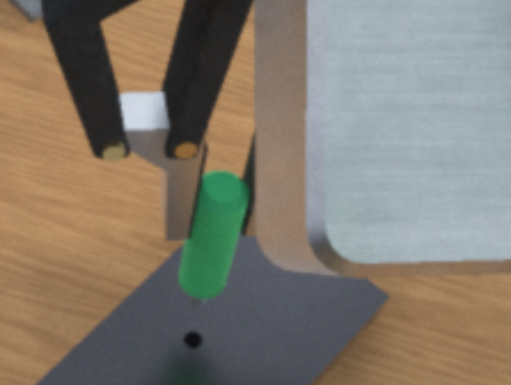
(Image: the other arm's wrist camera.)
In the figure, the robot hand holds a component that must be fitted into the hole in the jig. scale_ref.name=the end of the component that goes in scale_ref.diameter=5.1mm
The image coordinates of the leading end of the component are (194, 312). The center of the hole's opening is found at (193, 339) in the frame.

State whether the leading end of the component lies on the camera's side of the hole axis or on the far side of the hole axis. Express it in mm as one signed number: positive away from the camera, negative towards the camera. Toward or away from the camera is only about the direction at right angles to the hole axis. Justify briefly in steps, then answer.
Tip at (194, 312), hole at (193, 339)
Gap along the axis ≈ 9.3 mm
Pushed straight in, it lands at (191, 327)
Its miss has a component of 12.2 px away from the camera
Scale that way ≈ 3.02 px/mm
Offset = 12.2 / 3.02 = 4.0 mm
=> 4.0

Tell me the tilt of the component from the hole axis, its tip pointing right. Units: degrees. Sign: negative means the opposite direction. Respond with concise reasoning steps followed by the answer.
Tip at (194, 312)
50 mm back along its center line: (219, 201)
If it were straight, that would be at (211, 209)
The difference has a component of 7.0 px right
At about 4.23 px/mm, that's 7.0 / 4.23 = 1.7 mm
Its rear end leans asin(1.7 / 50) = 2° that way, so its tip points left
=> -2

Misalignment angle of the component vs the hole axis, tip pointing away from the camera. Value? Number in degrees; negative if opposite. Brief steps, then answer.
If it were straight, the component would be seen about 29° from end-on
It's seen about 32° from end-on
Its rear end leans 32 - 29 = 3° away from the camera, so its tip points towards the camera
=> -3

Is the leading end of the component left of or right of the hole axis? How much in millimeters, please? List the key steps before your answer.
Tip at (194, 312), hole at (193, 339)
Gap along the axis ≈ 9.3 mm
Pushed straight in, it lands at (191, 327)
Its miss has a component of 3.3 px left
Scale that way ≈ 3.39 px/mm
Offset = 3.3 / 3.39 = 1.0 mm
=> 1.0 mm left

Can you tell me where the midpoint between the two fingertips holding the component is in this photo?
(213, 221)

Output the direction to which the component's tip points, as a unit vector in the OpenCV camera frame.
[-0.08, 0.42, 0.90]

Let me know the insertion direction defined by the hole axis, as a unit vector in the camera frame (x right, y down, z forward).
[-0.04, 0.38, 0.93]
